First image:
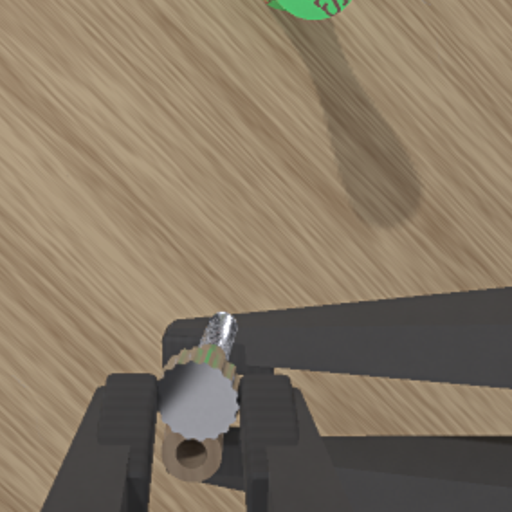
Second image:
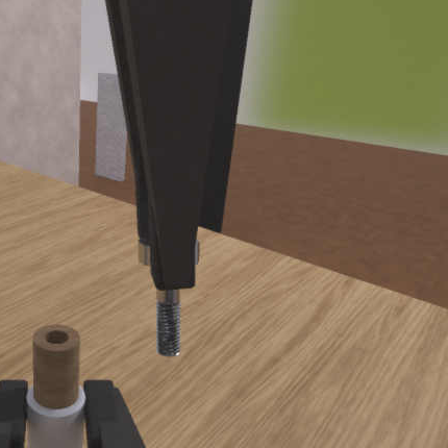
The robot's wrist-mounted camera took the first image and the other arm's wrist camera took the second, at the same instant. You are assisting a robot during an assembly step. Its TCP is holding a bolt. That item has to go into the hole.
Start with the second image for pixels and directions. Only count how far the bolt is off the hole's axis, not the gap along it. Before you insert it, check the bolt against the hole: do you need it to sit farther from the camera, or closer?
Farther

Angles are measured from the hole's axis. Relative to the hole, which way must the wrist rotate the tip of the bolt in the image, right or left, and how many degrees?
Left, 4 degrees

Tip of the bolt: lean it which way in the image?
Left

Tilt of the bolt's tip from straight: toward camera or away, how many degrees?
Toward, 7°
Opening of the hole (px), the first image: [191, 453]
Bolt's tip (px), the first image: [223, 324]
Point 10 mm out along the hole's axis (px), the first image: [186, 489]
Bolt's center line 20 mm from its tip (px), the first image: [201, 387]
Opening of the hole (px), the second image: [56, 337]
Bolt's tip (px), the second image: [168, 351]
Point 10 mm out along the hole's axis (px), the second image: [56, 296]
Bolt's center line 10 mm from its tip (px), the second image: [168, 306]
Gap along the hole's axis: 0.5 mm
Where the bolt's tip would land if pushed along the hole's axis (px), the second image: [167, 353]
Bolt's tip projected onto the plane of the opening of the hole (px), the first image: [223, 323]

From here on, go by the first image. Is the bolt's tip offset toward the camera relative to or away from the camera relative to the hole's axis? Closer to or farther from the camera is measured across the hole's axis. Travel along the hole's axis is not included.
Toward
